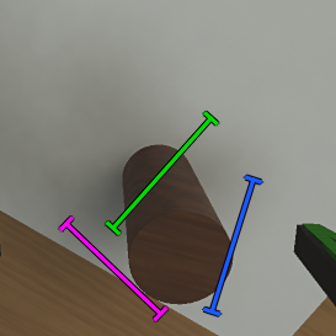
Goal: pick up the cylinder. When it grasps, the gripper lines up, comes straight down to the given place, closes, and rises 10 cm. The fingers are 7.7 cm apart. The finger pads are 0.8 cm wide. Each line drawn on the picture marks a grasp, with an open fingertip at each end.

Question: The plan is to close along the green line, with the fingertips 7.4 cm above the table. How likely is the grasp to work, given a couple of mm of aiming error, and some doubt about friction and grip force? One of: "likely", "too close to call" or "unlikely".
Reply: unlikely
